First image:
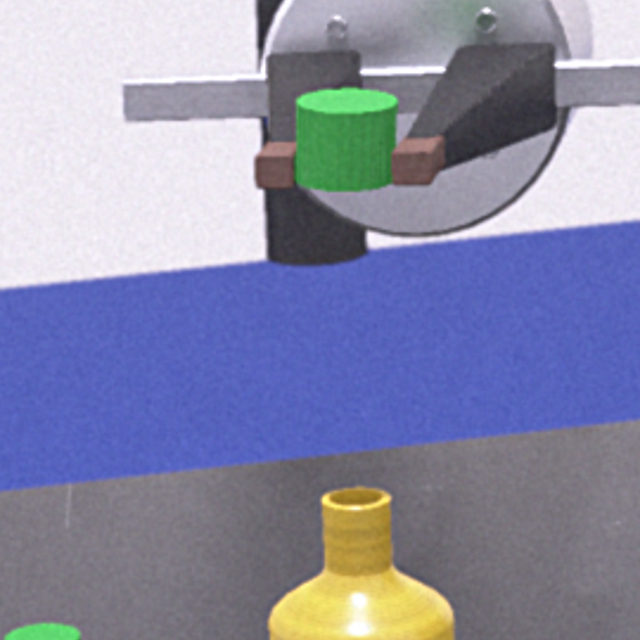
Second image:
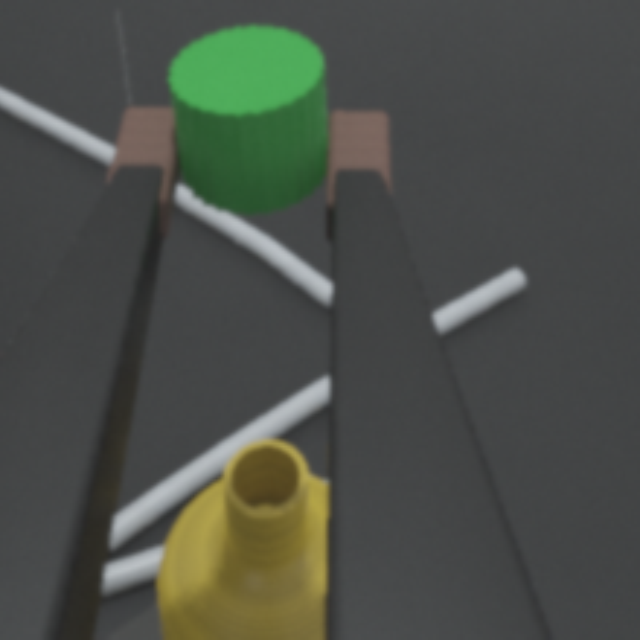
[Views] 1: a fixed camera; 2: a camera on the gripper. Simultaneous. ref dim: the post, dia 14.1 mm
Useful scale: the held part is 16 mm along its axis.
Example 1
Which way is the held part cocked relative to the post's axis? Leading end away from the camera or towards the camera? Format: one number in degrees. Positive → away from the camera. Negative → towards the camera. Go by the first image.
4
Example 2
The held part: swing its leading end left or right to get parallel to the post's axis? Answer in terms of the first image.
Right
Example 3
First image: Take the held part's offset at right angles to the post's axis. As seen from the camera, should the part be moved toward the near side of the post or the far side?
far
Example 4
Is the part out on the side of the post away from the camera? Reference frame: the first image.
No
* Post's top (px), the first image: [356, 497]
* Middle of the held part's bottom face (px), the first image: [345, 179]
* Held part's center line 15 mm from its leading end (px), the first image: [347, 105]
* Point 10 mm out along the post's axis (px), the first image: [354, 451]
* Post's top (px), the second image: [265, 476]
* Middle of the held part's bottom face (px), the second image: [256, 165]
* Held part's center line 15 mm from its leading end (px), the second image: [246, 73]
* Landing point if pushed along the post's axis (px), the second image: [263, 472]
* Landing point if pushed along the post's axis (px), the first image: [357, 498]
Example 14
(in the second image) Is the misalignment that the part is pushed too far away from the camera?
Yes
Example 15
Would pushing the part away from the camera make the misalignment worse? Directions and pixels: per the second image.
Yes
